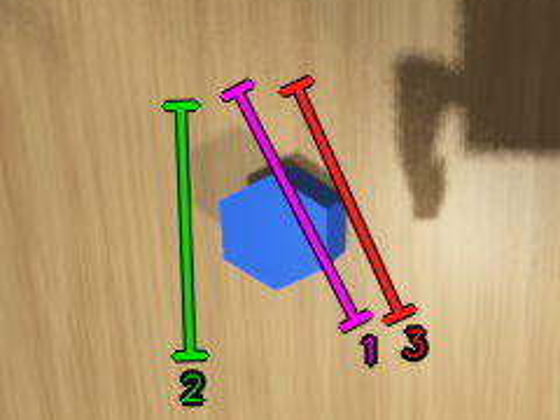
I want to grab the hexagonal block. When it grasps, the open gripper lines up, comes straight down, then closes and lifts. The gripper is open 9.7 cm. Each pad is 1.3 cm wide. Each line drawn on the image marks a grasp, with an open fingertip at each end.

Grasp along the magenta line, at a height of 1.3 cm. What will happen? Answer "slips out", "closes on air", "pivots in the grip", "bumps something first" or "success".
success
